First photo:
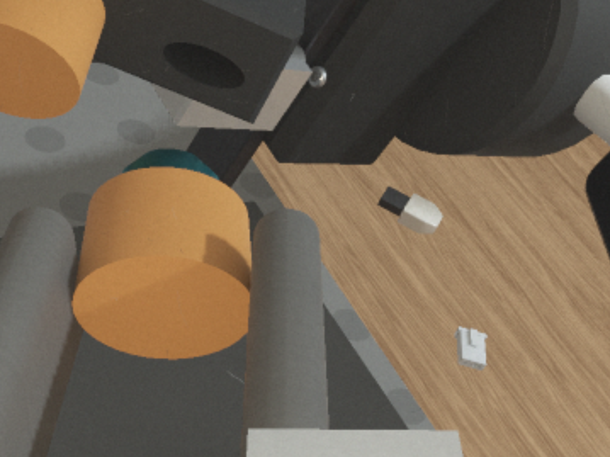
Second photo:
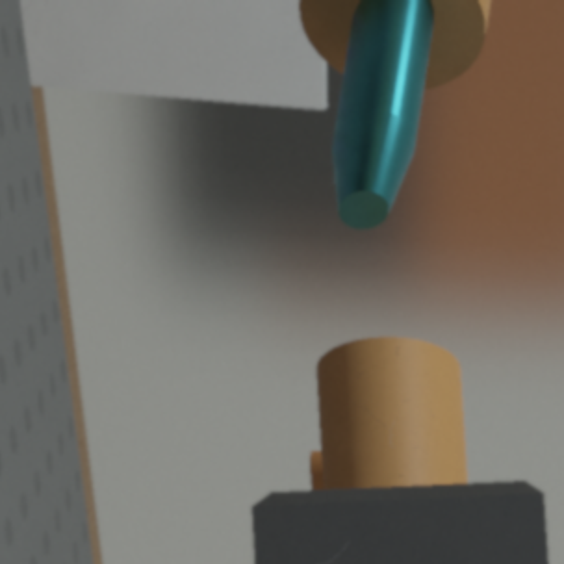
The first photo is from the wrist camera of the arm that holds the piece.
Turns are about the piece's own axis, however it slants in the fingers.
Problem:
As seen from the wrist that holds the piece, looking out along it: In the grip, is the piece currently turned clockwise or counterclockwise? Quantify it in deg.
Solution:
Clockwise, 8°

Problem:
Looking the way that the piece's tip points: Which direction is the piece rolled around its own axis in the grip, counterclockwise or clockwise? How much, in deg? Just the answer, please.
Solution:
Clockwise, 8°
